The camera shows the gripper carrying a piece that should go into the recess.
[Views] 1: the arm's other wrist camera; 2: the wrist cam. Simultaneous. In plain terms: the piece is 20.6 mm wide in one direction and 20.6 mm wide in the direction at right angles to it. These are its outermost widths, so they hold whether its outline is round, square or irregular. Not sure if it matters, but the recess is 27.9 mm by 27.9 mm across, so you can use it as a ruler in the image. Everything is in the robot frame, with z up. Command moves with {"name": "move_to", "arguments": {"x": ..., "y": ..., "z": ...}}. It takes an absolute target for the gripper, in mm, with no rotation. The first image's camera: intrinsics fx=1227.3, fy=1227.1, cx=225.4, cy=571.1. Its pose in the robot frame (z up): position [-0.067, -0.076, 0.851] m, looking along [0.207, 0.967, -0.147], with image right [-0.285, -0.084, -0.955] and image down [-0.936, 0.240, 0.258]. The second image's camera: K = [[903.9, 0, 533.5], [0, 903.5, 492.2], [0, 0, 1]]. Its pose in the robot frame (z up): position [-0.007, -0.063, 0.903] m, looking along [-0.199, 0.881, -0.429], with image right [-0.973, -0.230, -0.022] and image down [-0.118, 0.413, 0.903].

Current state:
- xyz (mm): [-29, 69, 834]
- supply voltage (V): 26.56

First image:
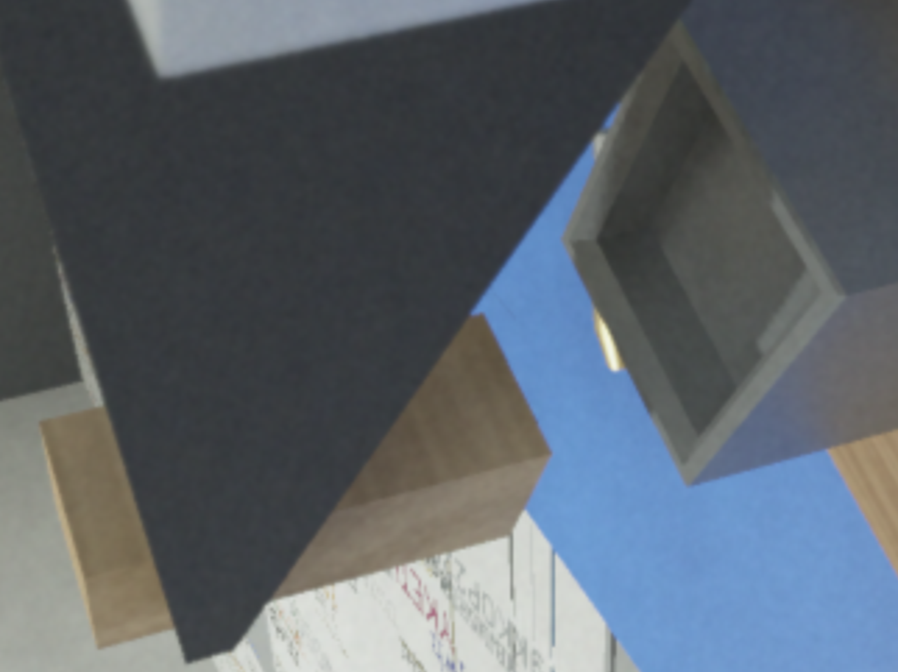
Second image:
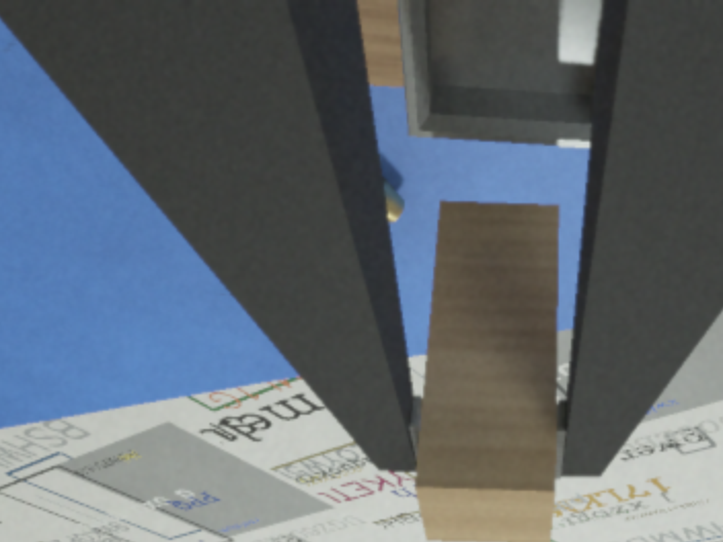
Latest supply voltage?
26.56 V
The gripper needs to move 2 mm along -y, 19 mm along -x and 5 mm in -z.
{"name": "move_to", "arguments": {"x": -48, "y": 67, "z": 829}}
